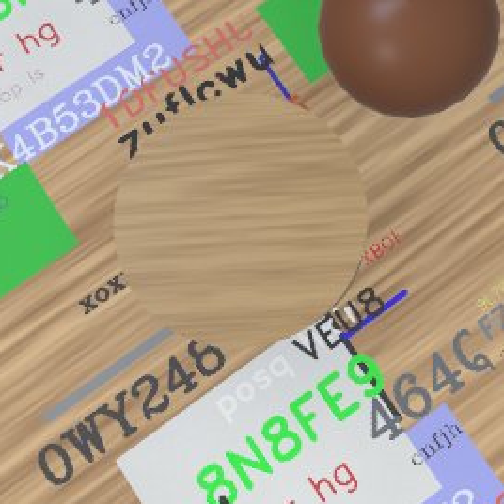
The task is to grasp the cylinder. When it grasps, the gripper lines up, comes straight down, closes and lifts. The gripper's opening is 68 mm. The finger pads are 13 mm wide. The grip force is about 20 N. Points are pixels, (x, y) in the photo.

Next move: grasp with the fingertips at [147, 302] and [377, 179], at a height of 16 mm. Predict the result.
It's held firmly, and lifts cleanly.
